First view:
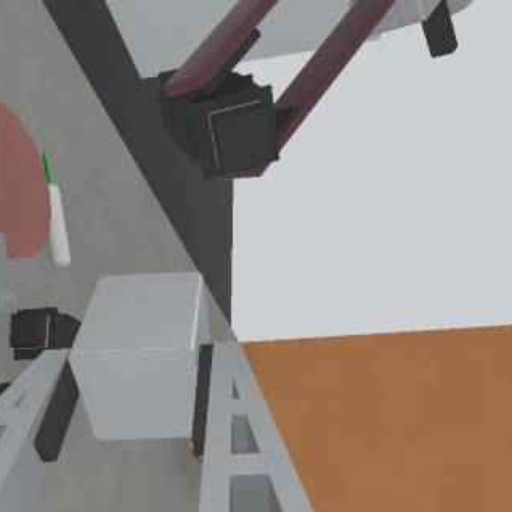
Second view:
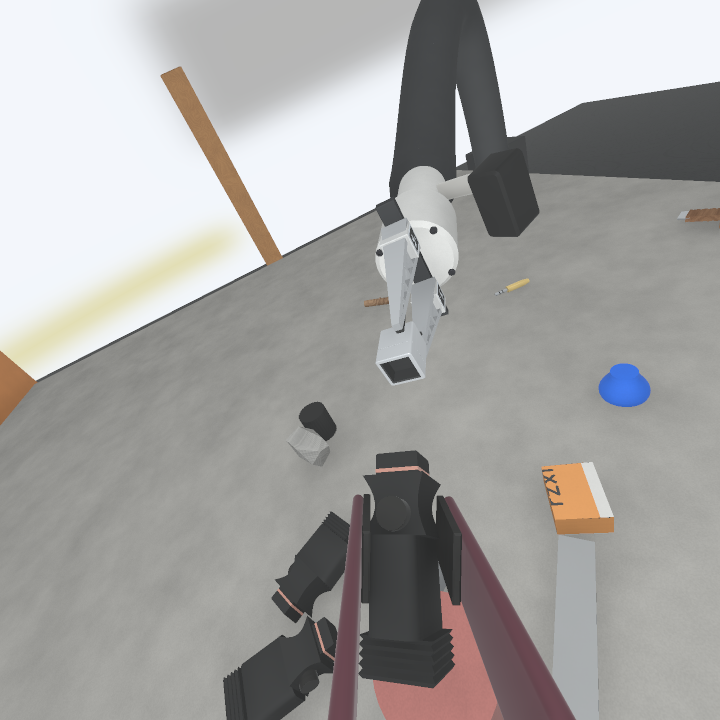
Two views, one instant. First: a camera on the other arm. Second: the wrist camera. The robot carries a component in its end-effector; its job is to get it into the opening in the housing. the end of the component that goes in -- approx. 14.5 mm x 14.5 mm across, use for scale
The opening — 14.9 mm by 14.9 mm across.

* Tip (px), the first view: (244, 141)
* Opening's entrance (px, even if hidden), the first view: (158, 317)
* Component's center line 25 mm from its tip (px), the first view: (221, 120)
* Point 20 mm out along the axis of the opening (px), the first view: (168, 268)
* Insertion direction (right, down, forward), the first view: [0.02, 0.66, -0.75]
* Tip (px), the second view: (402, 456)
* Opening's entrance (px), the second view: (400, 370)
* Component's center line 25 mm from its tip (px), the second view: (405, 535)
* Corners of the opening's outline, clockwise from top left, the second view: (380, 364), (407, 357), (419, 376), (393, 382)
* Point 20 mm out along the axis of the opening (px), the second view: (397, 402)
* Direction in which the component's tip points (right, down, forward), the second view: [0.02, -0.88, 0.48]
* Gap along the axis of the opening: 61.2 mm
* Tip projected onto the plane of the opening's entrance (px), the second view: (412, 338)
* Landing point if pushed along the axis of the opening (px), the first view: (246, 244)

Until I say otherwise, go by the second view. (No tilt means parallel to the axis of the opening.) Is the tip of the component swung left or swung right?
It's swung left.

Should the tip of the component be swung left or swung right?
It should be swung right.

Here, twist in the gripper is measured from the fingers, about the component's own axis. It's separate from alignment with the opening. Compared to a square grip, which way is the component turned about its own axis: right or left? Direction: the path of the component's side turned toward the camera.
Left

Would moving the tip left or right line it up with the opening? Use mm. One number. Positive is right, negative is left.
-4.3

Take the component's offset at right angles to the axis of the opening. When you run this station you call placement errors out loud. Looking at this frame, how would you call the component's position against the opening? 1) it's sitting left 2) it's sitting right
2

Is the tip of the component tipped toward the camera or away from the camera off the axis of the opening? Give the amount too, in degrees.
15° toward

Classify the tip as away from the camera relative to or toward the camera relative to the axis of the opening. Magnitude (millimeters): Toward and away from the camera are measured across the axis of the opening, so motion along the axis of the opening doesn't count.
23.3 mm toward

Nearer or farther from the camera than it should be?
nearer

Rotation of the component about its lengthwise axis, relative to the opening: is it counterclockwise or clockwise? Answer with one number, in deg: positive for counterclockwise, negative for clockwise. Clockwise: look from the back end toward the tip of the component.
-6

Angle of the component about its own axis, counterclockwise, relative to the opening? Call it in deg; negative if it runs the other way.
-6
